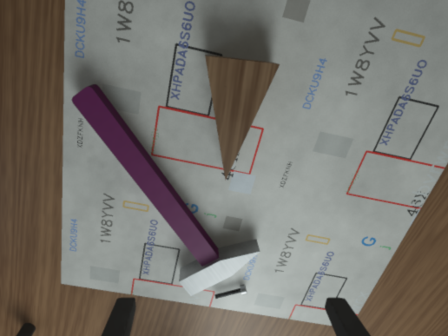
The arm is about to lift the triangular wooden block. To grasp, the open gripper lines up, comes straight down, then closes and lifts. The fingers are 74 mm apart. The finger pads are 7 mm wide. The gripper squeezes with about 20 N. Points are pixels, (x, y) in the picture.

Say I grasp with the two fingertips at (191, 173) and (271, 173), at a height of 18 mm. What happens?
It's held firmly, and lifts cleanly.
